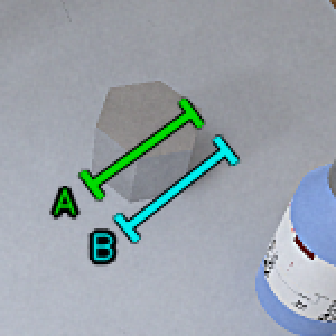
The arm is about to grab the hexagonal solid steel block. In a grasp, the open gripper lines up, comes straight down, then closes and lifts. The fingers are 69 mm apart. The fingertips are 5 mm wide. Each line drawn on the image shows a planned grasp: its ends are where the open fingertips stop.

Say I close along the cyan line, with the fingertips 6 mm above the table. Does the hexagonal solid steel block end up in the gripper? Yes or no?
No
